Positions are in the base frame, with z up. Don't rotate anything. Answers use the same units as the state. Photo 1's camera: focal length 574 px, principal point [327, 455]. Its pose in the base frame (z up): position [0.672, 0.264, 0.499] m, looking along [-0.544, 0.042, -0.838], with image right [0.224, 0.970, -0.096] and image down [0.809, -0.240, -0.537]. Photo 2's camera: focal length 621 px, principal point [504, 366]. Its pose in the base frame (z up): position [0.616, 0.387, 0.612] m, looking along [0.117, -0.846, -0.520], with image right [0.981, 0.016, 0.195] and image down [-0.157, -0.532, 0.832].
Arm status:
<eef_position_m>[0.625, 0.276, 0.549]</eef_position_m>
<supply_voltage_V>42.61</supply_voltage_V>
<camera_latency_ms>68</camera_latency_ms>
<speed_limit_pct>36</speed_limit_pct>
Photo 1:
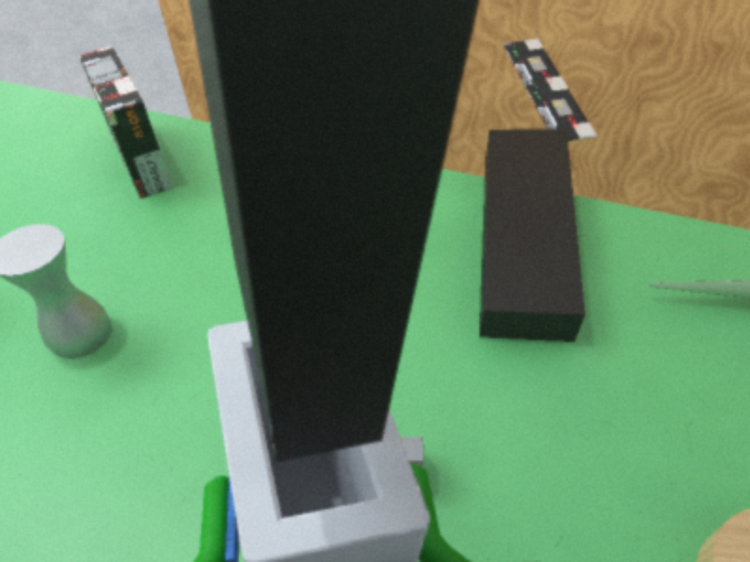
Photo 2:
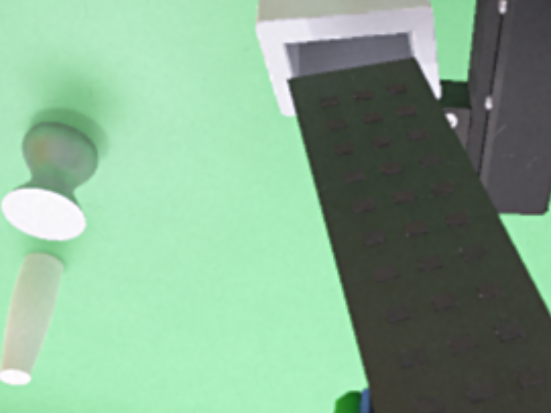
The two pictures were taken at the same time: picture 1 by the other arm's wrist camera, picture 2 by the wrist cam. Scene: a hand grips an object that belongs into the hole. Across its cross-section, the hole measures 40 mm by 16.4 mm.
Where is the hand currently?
[0.625, 0.276, 0.549]

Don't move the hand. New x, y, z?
[0.625, 0.276, 0.549]

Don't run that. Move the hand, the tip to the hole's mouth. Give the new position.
[0.625, 0.274, 0.531]
